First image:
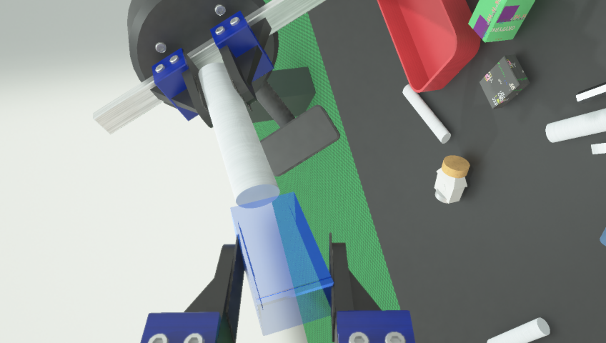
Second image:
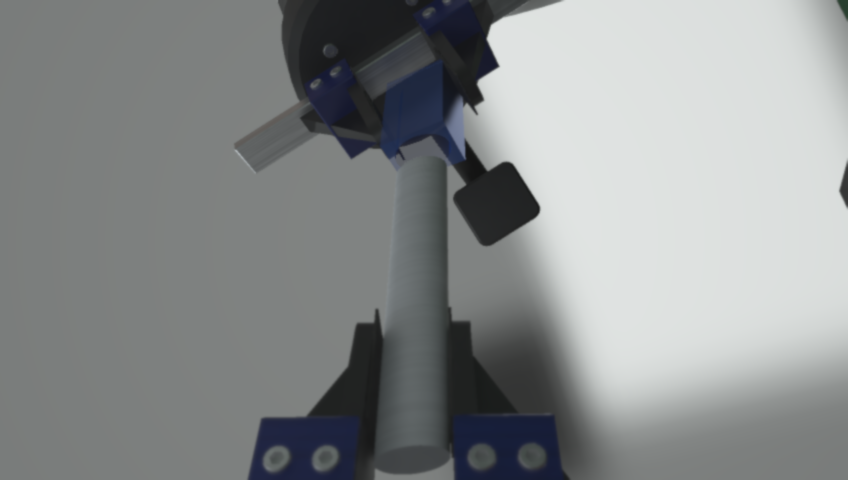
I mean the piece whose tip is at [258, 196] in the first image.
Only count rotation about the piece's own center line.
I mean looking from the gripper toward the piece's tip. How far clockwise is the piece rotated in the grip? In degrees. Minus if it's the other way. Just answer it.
-24
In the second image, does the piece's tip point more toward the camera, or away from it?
away
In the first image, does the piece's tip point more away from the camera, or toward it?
toward
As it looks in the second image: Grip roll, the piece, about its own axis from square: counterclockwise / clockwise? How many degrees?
24° counterclockwise
